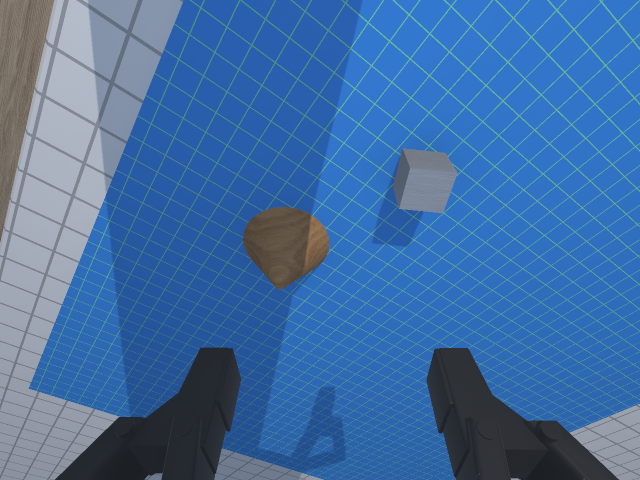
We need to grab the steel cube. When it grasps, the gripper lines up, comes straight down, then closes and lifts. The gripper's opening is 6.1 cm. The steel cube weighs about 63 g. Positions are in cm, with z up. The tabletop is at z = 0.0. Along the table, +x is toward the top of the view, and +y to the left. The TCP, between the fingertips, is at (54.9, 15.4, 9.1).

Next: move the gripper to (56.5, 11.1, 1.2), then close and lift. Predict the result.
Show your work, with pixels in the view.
Open fingertips: (358, 197) and (492, 195)
Their height above the table: 1.2 cm
Way in: clear.
The fingers overlap it by 0.8 cm from their tips.
Width at the pads: 2.0 cm
Once gripped, the pads press on it head-on.
Weight: about 63 g
Center of mass: (422, 180), 0.6 cm horizontally from the middle of where it's gripped
The pads can hold that.
Answer: It's held firmly, and lifts cleanly.

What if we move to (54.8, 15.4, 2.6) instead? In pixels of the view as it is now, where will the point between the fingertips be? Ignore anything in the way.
(331, 243)

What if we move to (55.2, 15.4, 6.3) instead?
(332, 296)

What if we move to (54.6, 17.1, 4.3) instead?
(292, 271)

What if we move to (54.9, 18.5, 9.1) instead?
(236, 362)
